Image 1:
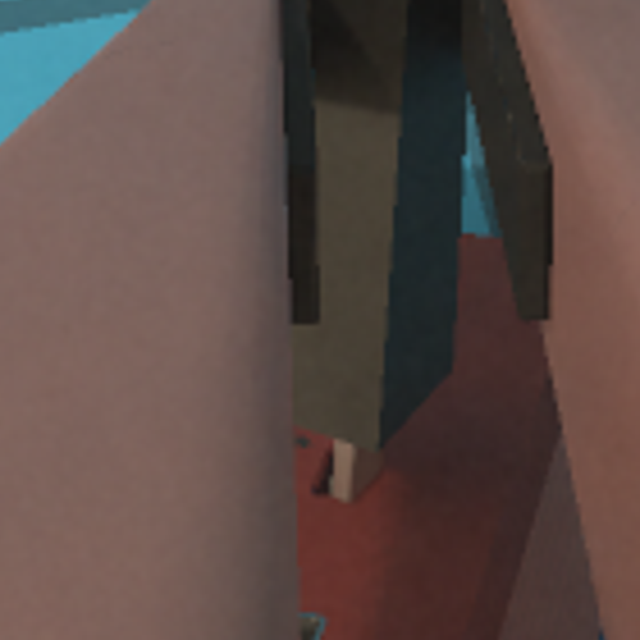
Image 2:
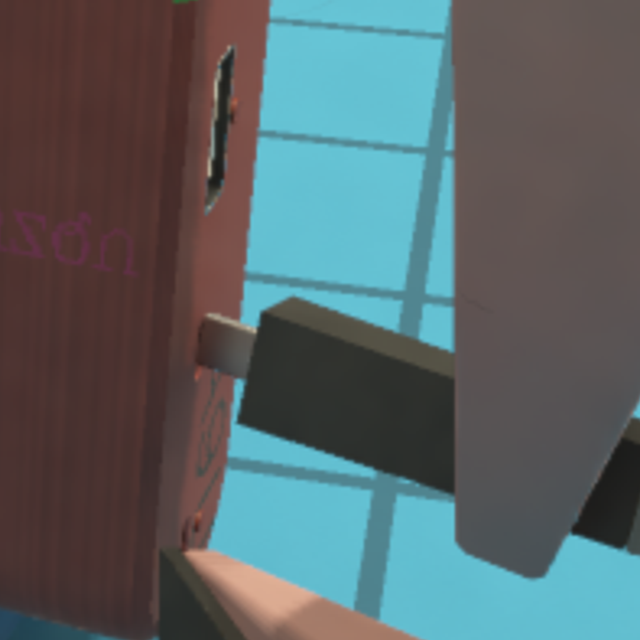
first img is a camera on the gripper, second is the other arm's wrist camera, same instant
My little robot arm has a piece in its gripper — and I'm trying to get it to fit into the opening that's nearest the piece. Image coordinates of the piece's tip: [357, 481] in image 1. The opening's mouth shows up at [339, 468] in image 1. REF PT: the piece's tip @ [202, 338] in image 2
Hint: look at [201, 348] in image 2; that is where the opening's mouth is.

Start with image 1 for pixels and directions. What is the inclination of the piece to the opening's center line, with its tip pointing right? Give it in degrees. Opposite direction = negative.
-11.5
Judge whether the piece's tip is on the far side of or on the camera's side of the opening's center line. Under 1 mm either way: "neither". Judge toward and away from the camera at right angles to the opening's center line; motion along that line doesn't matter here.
camera's side
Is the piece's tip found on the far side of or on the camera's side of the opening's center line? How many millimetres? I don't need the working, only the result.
camera's side, 2 mm
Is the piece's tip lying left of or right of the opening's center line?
right
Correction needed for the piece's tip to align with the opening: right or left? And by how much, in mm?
left, 1 mm
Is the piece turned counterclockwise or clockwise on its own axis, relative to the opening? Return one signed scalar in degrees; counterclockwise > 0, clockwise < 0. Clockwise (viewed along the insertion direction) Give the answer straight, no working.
-12.8
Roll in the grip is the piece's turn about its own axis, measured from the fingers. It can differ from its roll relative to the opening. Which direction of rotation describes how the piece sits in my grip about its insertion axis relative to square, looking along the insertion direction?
Clockwise
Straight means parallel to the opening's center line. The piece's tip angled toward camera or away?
away
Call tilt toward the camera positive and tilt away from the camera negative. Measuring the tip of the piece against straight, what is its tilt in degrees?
-2.3°
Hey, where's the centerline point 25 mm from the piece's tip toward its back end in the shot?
[386, 70]
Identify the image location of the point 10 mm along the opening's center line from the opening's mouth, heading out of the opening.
[313, 310]
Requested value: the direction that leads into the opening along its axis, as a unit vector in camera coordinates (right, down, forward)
[0.15, 0.95, 0.27]
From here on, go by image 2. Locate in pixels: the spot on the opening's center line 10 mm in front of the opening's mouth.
[320, 372]
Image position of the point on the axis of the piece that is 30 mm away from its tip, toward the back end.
[560, 460]
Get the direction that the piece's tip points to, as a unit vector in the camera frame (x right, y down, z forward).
[-0.80, -0.31, 0.52]
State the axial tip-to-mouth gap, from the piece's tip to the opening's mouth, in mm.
0 mm
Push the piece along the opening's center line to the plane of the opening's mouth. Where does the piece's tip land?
[197, 337]
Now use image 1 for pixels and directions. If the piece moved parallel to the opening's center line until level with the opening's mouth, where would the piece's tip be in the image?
[358, 488]
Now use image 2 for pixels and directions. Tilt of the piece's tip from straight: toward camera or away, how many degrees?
Away, 9.3°
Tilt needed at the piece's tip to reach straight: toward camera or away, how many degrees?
Toward, 9.3°
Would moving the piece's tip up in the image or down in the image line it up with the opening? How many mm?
down, 1 mm
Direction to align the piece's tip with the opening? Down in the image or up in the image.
down
